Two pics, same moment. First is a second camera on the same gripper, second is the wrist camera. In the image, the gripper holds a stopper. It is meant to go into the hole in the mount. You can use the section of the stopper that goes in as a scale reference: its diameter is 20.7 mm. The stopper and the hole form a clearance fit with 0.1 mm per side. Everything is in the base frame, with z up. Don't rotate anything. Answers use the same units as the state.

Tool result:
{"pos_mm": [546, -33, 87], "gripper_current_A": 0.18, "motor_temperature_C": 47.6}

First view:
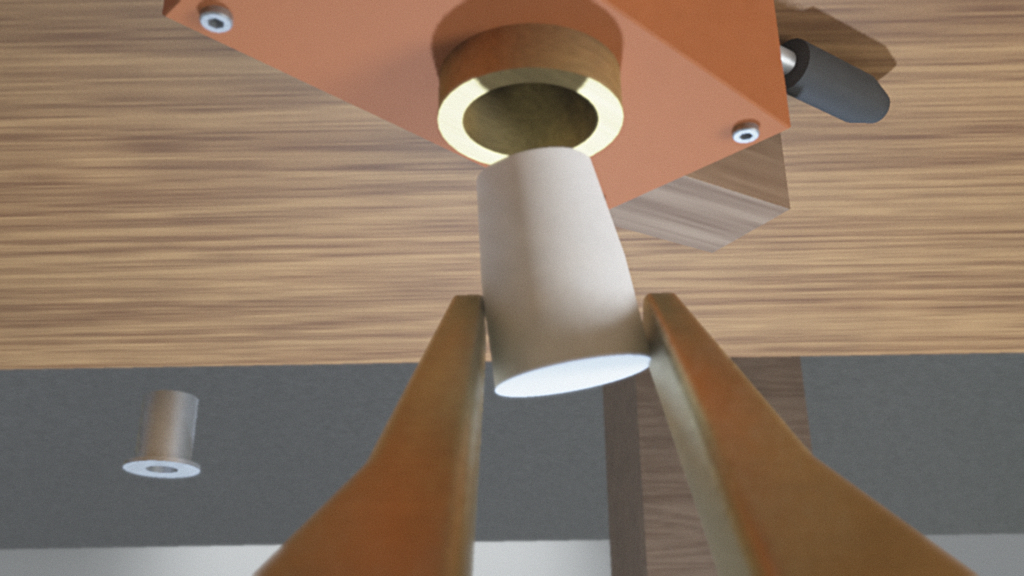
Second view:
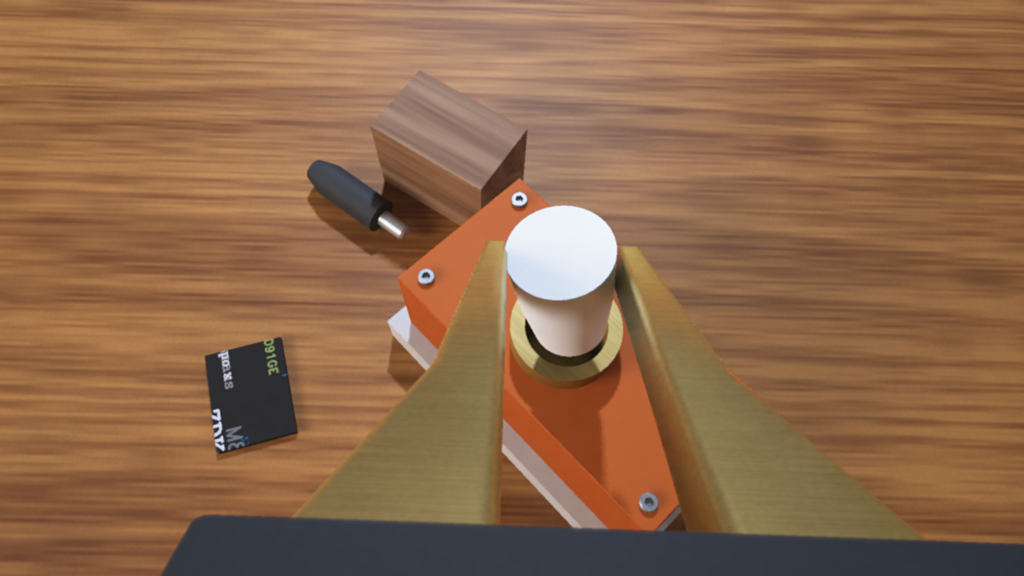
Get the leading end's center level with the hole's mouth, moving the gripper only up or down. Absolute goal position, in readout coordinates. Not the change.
[546, -33, 76]
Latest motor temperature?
47.6 C
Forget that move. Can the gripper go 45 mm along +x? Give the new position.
[591, -33, 87]
